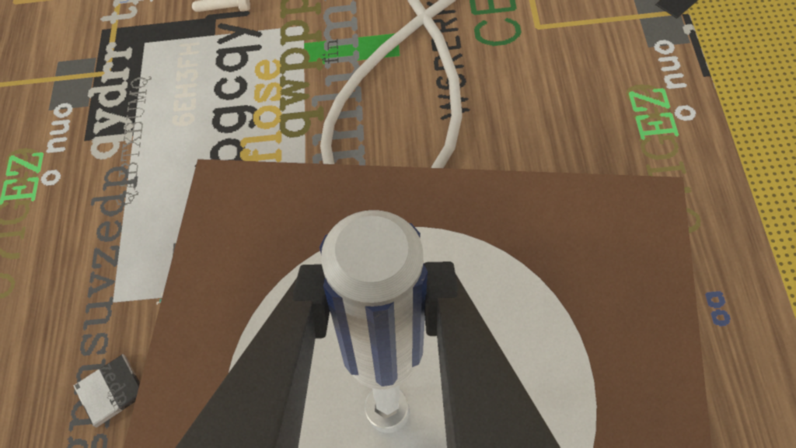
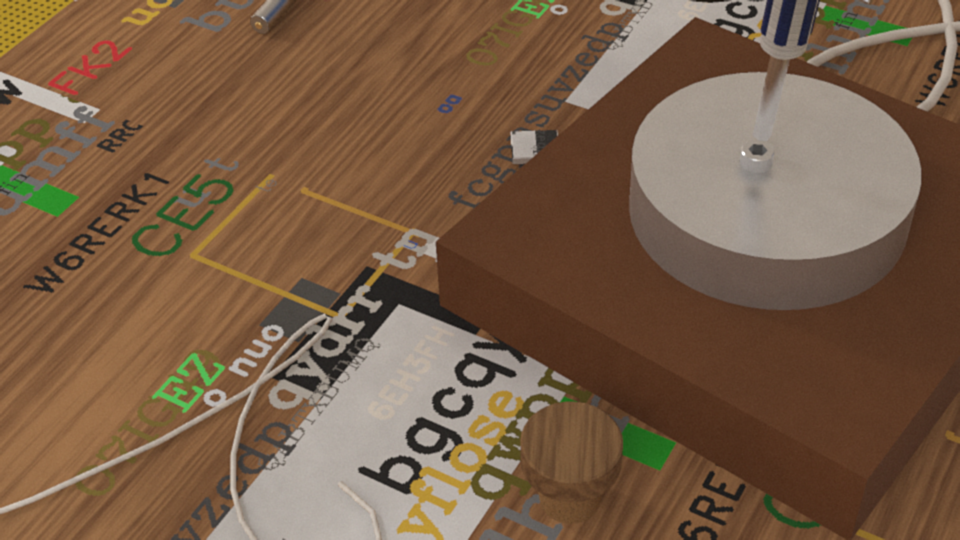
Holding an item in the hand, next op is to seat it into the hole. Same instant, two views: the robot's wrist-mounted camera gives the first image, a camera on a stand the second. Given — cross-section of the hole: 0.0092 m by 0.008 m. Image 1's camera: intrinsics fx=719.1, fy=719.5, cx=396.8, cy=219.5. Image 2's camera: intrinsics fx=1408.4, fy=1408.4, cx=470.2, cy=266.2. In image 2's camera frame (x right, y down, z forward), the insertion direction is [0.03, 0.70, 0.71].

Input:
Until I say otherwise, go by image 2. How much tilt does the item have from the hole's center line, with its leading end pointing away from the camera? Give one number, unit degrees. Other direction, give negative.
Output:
0
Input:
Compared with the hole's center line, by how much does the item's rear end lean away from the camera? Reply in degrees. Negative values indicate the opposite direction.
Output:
0
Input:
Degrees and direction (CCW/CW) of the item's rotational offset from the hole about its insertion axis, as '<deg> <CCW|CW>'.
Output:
6 CCW
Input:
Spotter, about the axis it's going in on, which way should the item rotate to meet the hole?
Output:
Clockwise
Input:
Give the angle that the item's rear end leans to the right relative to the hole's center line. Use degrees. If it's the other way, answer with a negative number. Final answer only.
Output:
4
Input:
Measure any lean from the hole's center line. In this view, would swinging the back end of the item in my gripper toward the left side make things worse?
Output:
No
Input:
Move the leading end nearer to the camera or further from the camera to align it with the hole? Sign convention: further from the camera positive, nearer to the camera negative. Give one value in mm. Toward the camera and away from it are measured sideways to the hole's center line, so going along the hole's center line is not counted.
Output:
1.6
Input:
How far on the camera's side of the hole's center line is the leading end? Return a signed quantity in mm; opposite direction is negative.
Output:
1.6
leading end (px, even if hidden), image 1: [387, 402]
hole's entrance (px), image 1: [386, 405]
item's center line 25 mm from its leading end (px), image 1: [385, 382]
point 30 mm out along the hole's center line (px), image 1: [377, 383]
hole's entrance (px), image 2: [757, 149]
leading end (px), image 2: [761, 136]
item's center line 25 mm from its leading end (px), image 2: [771, 95]
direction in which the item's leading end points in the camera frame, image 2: [-0.03, 0.69, 0.73]
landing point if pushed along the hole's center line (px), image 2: [759, 152]
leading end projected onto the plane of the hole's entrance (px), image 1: [390, 409]
